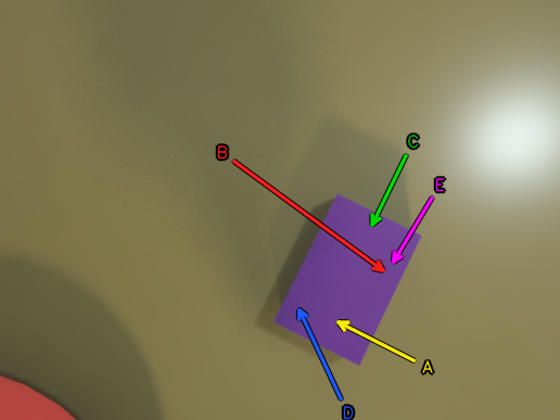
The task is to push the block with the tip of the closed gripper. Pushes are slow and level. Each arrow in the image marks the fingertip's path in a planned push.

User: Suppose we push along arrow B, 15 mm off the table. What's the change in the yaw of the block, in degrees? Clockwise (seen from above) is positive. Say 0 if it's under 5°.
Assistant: 43
